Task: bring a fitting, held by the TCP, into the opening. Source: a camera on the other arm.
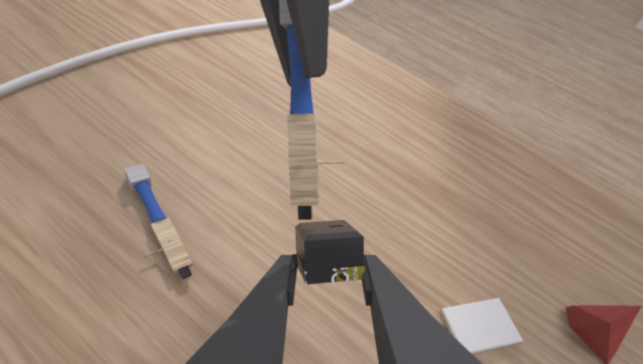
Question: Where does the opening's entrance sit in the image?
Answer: [336, 226]

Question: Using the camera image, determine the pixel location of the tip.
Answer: [305, 219]

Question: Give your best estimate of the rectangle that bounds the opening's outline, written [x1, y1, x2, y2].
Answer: [328, 224, 343, 227]

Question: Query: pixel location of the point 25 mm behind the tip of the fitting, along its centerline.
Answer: [302, 145]

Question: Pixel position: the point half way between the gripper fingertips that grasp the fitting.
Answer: [306, 81]

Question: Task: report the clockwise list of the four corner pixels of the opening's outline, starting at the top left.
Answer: [328, 225], [342, 224], [343, 226], [330, 227]

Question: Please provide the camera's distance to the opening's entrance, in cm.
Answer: 16.1 cm

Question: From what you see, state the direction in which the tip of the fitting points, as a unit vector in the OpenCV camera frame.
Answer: [0.03, 0.99, 0.13]

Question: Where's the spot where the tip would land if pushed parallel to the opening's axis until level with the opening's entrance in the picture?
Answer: [305, 228]

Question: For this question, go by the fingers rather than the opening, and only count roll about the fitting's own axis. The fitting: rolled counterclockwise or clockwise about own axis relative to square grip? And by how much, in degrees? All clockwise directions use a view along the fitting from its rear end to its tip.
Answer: Can't tell exactly from this view: probably between 36 degrees clockwise and 1 degree clockwise. A closer look or another angle would help.

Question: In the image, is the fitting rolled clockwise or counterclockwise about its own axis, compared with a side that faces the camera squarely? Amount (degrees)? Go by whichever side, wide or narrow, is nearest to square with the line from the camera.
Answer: Hard to tell from this view: somewhere between 35 degrees clockwise and 0 degrees. I'd look again from closer, or from another side.

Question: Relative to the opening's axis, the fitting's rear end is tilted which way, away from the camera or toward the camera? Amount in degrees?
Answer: 0 degrees

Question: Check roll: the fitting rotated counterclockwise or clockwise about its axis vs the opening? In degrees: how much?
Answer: Can't tell exactly from this view: somewhere between 50 degrees clockwise and 15 degrees clockwise. I'd look again from closer, or from another side.
